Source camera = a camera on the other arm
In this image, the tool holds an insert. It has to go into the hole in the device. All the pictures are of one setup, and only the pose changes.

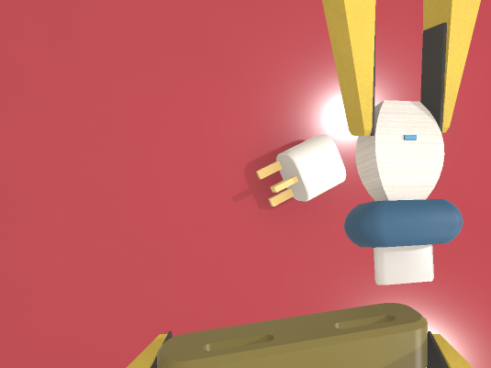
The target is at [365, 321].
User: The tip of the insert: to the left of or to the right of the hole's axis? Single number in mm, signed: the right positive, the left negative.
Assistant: 12.1
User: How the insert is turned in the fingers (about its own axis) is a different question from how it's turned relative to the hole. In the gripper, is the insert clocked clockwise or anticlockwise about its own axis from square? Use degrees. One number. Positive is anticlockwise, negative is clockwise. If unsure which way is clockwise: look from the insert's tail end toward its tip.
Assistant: 0.3
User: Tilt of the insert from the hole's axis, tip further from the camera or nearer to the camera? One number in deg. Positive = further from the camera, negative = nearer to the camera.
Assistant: -11.0
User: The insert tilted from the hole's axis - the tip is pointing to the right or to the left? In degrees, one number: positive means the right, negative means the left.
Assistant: 2.2
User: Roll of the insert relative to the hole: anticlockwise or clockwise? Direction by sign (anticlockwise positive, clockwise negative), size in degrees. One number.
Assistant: 0.0

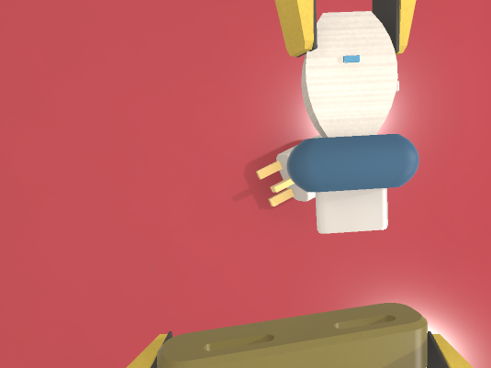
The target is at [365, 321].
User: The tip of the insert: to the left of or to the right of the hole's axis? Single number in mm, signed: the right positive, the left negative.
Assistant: -3.1
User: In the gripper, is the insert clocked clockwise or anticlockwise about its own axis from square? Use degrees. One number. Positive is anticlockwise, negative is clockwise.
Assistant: -18.7
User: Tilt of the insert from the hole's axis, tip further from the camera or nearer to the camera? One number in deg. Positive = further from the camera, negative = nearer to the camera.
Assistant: -2.1
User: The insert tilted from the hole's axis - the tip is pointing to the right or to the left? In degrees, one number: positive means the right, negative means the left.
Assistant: 0.9
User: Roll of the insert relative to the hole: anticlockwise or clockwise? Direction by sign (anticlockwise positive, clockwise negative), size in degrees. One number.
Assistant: -12.1

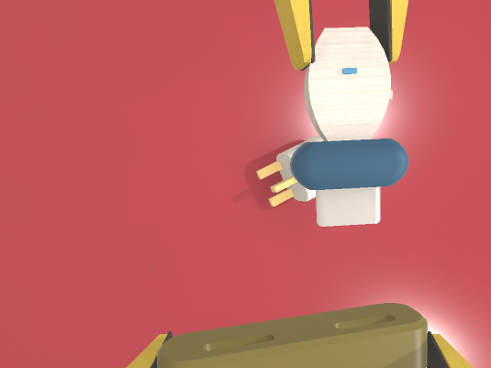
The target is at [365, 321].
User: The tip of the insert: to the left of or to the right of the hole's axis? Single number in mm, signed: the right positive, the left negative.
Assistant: -4.4
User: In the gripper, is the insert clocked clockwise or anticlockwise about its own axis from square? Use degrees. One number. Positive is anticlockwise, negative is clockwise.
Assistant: -12.0
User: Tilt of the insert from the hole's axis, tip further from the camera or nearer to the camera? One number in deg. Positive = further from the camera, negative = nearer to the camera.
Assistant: 0.0
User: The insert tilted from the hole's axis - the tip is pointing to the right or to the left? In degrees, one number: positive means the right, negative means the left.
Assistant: 0.0
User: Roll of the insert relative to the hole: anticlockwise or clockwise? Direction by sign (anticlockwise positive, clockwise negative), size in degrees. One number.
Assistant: -12.0

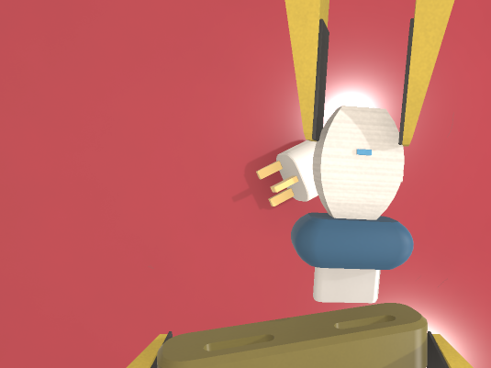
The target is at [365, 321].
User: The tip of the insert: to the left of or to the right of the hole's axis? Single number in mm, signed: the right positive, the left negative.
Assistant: -5.9
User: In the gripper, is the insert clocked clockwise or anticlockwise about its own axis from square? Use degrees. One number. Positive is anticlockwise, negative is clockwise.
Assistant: 19.2
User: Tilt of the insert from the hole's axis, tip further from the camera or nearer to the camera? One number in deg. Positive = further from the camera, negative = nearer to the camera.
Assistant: -2.3
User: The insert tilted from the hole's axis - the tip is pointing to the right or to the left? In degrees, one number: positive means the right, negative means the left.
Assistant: -5.9
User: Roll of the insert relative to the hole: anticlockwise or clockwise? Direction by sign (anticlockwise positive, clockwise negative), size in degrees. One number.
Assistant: -9.2

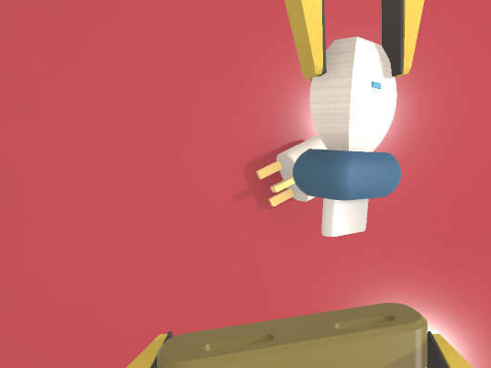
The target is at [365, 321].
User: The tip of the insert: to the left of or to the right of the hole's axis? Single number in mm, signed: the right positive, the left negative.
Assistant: -5.8
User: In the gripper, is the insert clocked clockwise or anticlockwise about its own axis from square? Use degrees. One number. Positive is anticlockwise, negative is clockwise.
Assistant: 30.5
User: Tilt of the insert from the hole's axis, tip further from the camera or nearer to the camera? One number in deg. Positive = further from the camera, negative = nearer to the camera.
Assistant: 0.1
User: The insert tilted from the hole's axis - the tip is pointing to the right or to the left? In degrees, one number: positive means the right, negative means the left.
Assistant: -5.7
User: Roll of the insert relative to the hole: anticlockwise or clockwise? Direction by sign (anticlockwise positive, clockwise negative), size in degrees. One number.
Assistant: 30.6

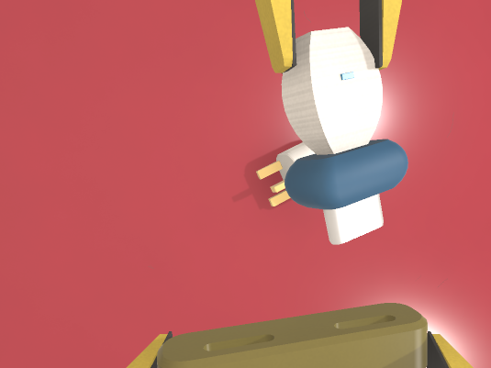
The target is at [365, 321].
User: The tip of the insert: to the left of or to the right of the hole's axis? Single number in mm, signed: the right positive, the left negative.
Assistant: -1.7
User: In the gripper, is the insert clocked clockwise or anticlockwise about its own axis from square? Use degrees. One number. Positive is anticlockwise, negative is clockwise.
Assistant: 16.1
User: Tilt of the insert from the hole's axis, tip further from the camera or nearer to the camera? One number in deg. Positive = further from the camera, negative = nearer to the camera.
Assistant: 6.5
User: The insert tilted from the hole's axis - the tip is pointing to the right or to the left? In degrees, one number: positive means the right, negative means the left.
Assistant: 8.5
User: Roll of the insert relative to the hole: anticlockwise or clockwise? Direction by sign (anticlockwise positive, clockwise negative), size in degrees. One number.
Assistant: 16.9

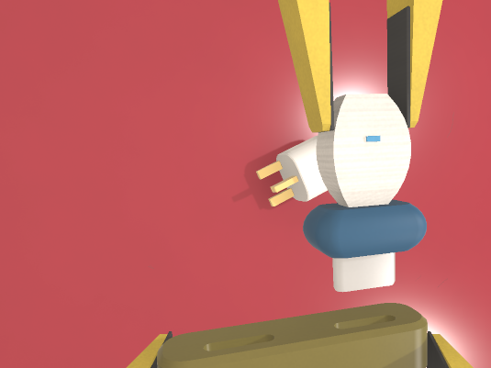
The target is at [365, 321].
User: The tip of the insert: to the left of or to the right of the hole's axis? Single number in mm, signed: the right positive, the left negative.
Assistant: 0.0
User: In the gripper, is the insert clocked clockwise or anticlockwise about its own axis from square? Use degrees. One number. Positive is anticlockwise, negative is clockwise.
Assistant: 0.0
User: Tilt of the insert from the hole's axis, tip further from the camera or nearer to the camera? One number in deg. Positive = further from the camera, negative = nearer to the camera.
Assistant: 0.0
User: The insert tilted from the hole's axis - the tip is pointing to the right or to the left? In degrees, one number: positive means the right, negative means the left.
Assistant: 0.0
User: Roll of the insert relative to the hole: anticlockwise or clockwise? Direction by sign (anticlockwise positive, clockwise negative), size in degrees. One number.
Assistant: 0.0

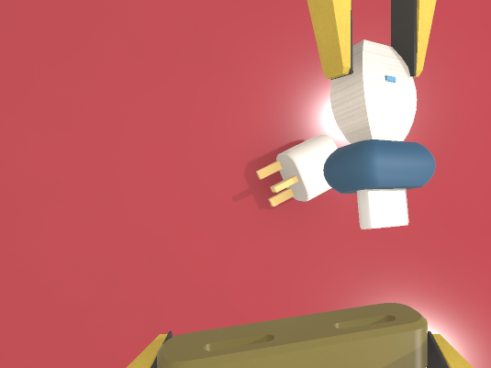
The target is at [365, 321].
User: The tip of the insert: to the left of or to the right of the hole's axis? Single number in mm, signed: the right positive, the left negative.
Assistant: 6.4
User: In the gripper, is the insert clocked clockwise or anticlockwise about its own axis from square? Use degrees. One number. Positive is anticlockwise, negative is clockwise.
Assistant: 11.2
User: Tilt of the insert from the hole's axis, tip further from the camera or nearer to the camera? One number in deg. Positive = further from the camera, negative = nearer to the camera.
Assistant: -10.1
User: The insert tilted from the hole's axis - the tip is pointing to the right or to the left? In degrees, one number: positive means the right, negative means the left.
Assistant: 4.3
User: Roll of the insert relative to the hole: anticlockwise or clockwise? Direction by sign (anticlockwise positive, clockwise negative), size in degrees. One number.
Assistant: 20.5
